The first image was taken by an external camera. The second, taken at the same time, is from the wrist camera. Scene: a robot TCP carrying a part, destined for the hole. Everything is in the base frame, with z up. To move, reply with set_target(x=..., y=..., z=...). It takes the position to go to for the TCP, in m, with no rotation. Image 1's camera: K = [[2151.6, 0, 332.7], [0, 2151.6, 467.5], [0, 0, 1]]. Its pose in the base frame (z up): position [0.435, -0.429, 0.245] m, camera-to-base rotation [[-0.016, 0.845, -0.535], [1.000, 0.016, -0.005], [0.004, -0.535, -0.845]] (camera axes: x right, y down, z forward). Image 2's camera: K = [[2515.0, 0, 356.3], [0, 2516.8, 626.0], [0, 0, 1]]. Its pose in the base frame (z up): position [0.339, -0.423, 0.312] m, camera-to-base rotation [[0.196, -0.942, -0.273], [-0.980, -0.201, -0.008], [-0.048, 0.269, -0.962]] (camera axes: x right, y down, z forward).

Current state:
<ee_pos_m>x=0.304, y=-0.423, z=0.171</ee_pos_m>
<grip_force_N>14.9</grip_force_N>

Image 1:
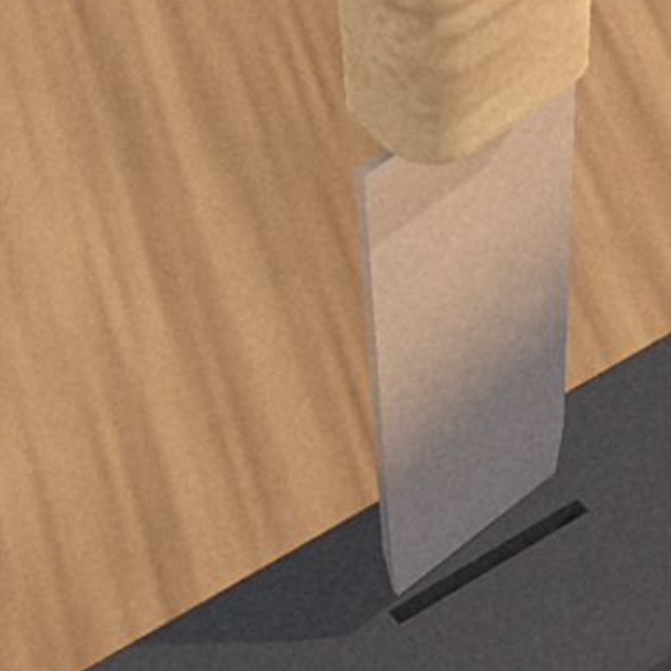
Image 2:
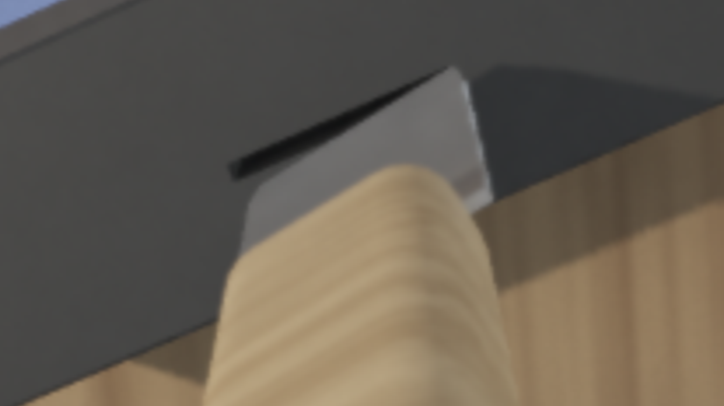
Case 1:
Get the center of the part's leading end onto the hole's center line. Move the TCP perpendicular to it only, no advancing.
set_target(x=0.303, y=-0.421, z=0.171)
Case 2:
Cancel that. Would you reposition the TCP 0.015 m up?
set_target(x=0.304, y=-0.423, z=0.186)
